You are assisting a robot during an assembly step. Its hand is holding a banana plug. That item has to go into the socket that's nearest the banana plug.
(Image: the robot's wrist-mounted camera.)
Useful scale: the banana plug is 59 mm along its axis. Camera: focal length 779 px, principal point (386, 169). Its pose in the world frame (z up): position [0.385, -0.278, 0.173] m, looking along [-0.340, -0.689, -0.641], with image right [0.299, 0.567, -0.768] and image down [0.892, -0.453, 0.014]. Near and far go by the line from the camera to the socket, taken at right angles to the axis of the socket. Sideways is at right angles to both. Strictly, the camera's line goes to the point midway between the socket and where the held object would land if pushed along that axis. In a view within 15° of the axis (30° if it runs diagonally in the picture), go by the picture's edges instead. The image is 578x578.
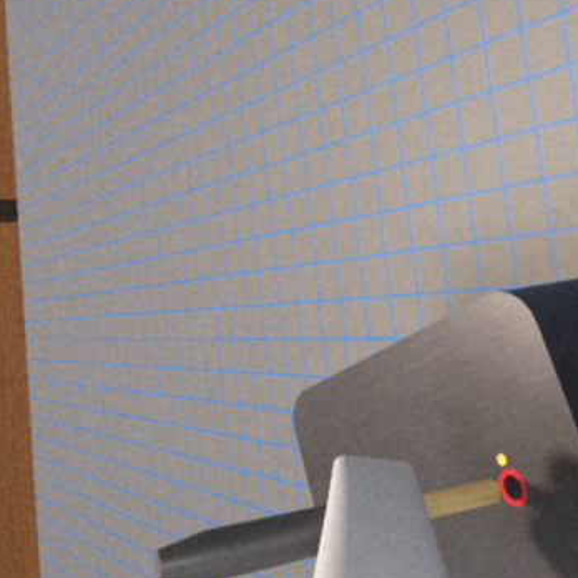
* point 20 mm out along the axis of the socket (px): (432, 520)
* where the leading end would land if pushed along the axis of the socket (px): (510, 484)

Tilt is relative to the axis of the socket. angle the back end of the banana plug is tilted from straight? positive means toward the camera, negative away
-10°

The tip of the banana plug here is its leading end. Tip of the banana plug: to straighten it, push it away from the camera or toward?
Away

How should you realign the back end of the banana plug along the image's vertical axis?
Tilt it down

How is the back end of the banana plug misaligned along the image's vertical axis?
Tilted up
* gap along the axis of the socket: 3.6 mm
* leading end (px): (496, 490)

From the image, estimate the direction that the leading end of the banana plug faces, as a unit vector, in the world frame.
[0.11, 0.19, -0.98]

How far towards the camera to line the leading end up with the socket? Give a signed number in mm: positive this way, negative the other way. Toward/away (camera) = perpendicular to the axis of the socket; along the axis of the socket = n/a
+0.4

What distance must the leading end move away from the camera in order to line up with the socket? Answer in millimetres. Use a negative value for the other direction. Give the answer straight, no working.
-0.4

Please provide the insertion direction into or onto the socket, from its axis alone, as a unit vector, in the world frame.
[0.00, 0.00, -1.00]
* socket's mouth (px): (512, 487)
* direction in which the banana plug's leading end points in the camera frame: [0.89, 0.00, 0.46]
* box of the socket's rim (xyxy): [503, 474, 522, 500]
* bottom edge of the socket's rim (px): (517, 500)
